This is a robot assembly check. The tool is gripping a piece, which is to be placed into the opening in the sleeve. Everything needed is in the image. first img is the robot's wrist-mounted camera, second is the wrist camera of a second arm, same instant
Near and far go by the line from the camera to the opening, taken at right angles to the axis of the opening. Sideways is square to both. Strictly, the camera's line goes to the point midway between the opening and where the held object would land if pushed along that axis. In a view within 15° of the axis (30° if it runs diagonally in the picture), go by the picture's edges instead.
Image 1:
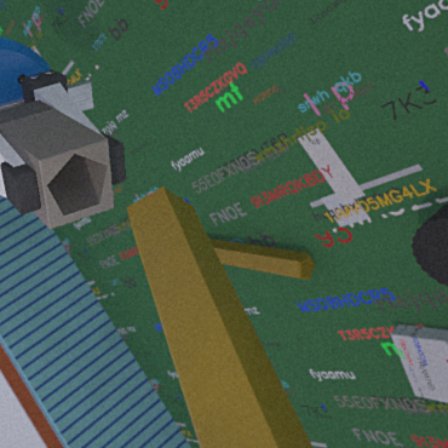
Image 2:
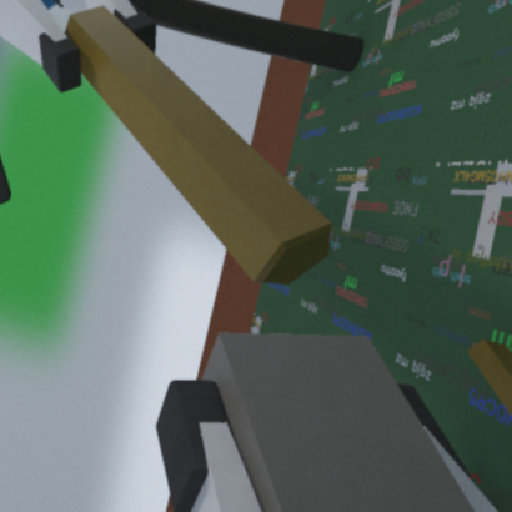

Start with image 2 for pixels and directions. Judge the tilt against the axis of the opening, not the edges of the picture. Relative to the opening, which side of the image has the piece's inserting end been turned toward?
Right
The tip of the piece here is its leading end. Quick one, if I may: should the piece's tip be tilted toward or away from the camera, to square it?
Toward
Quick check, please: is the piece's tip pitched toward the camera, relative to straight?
No
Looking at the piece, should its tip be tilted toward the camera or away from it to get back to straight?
toward
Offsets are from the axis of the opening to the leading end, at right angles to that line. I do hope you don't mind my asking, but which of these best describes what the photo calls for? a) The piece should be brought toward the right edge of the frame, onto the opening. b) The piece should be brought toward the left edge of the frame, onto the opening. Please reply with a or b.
b
